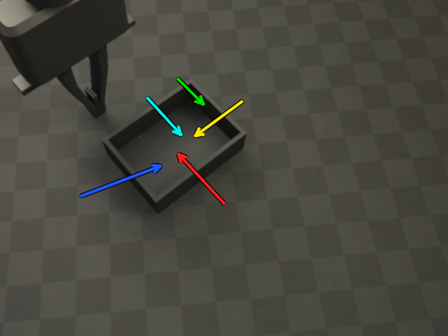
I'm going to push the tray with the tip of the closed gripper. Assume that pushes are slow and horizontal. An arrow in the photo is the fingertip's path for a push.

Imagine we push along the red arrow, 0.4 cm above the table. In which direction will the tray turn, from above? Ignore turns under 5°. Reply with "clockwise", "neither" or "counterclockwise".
neither
